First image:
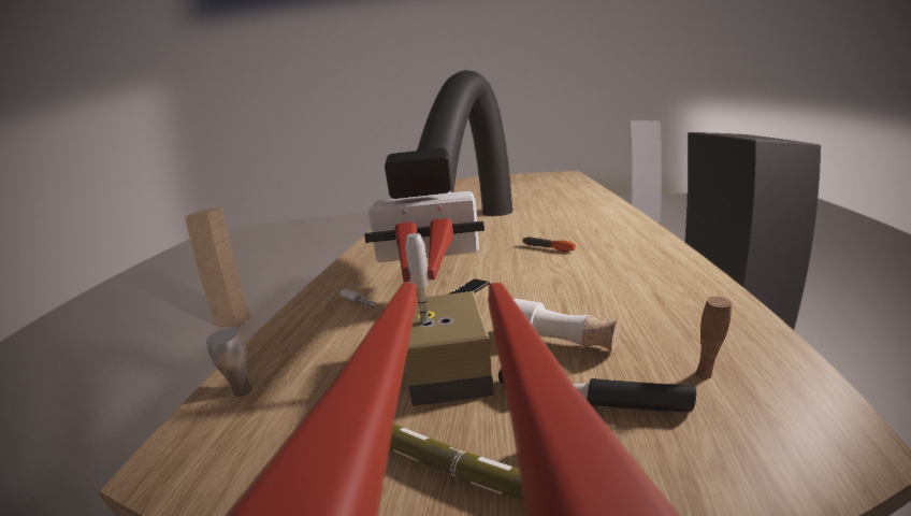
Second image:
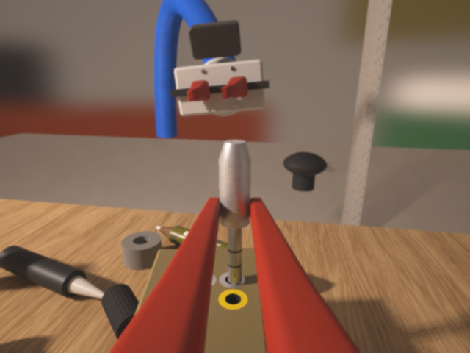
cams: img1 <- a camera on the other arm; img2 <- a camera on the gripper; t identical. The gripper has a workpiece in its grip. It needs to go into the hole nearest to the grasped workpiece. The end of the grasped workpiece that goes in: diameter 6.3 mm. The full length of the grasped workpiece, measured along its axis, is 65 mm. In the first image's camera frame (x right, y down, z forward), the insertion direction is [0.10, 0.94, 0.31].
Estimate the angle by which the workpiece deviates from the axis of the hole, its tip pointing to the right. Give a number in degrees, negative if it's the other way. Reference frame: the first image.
0

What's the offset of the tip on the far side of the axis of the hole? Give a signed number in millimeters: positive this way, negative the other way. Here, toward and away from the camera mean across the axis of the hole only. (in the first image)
+1.6

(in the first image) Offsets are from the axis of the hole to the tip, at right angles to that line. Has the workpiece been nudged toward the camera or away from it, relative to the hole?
Away from it
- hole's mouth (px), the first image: [427, 323]
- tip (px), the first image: [425, 322]
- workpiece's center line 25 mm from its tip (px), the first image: [420, 290]
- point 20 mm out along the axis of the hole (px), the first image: [423, 297]
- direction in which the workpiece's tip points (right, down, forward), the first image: [0.09, 0.94, 0.31]
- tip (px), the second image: [234, 281]
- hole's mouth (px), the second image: [231, 279]
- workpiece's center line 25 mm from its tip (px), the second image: [234, 232]
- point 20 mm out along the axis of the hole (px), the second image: [232, 241]
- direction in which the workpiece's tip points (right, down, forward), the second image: [0.00, 0.95, 0.30]
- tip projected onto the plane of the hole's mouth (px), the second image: [234, 281]
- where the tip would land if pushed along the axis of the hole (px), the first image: [425, 322]

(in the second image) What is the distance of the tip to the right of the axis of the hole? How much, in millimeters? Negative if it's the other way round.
+1.4

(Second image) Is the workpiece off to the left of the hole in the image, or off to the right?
It's off to the right.
